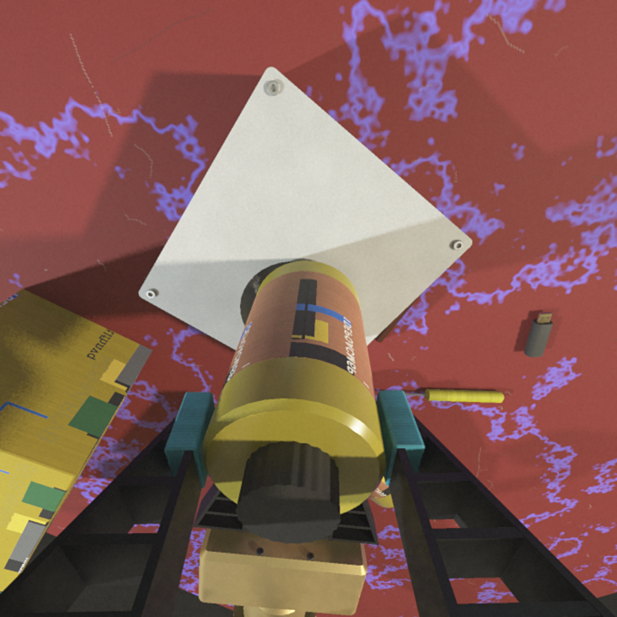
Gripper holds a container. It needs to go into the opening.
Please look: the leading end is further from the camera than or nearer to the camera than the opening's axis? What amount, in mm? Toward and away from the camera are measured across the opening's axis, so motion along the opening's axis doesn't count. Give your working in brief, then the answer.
Leading end at (307, 306), opening at (294, 311)
Gap along the axis ≈ 1.5 mm
Pushed straight in, it lands at (307, 305)
Its miss has a component of 6.2 px nearer to the camera
Scale that way ≈ 1.67 px/mm
Offset = 6.2 / 1.67 = 3.7 mm
So: nearer, 3.7 mm

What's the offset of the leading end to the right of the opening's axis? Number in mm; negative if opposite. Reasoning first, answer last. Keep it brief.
Leading end at (307, 306), opening at (294, 311)
Gap along the axis ≈ 1.5 mm
Pushed straight in, it lands at (307, 305)
Its miss has a component of 12.9 px to the right
Scale that way ≈ 1.95 px/mm
Offset = 12.9 / 1.95 = 6.6 mm
So: 6.6

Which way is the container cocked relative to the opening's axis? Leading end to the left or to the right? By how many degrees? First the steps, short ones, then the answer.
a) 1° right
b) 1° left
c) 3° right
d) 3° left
Leading end at (307, 306)
50 mm back along its center line: (301, 372)
If it were straight, that would be at (308, 373)
The difference has a component of 7.1 px to the left
At about 2.61 px/mm, that's 7.1 / 2.61 = 2.7 mm
Its rear end leans asin(2.7 / 50) = 3° that way, so its leading end points to the right
So: c

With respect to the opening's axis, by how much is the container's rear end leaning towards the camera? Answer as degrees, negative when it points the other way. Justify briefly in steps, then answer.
Leading end at (307, 306)
50 mm back along its center line: (301, 372)
If it were straight, that would be at (308, 373)
The difference has a component of 0.2 px nearer to the camera
At about 2.0 px/mm, that's 0.2 / 2.0 = 0.1 mm
Its rear end leans asin(0.1 / 50) = 0° that way
So: 0

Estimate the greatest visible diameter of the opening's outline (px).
108 px

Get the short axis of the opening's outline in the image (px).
92 px

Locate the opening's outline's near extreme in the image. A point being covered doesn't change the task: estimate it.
(294, 261)

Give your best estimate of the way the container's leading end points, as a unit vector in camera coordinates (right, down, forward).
[0.06, -0.50, 0.87]

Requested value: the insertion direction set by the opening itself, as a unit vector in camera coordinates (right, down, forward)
[0.00, -0.50, 0.87]
